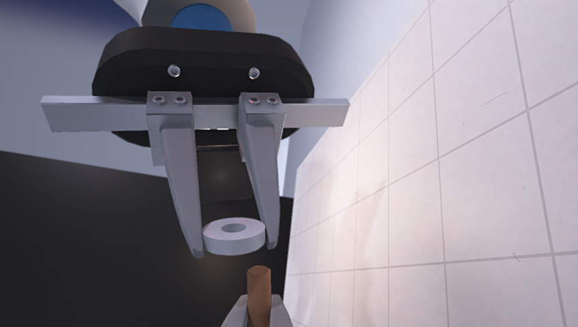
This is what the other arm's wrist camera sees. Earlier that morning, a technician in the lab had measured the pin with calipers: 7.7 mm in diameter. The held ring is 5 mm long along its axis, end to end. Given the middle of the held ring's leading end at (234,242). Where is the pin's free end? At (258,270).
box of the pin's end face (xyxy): [249, 265, 268, 275]
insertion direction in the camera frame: [0.00, 0.98, 0.17]
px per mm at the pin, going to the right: 3.1
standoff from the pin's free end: 8.6 mm
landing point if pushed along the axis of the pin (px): (235,266)
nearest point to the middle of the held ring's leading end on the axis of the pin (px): (258,245)

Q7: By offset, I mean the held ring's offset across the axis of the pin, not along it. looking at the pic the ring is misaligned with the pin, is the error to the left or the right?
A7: to the left

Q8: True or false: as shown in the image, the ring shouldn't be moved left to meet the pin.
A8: True

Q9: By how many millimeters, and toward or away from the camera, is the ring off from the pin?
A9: 3.6 mm away from the camera.

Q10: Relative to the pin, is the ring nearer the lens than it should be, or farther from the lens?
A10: Farther
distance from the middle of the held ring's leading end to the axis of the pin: 8.6 mm
